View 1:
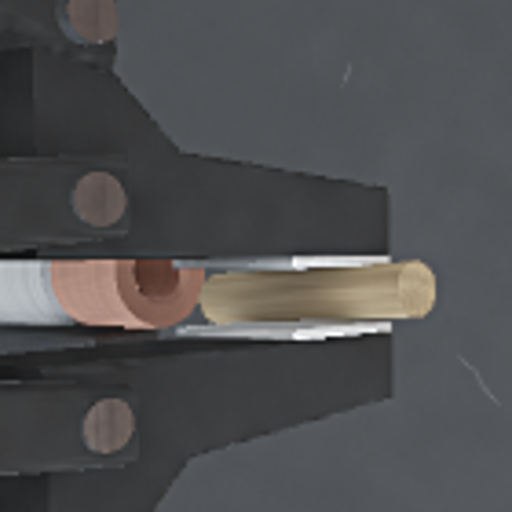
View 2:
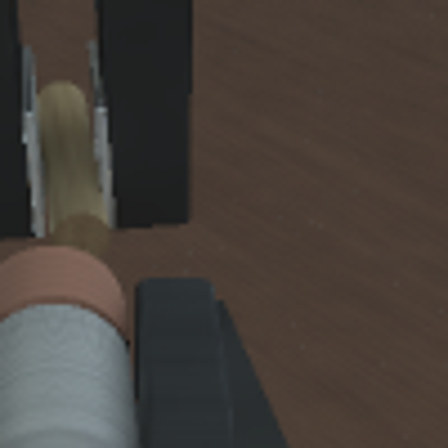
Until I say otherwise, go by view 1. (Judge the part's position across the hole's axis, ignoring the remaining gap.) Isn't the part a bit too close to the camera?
Yes
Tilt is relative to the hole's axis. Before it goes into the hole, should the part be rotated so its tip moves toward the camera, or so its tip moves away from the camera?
It should be rotated so its tip moves toward the camera.
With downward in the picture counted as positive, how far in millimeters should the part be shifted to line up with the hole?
-3.4 mm
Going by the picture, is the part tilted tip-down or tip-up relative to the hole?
tip-down
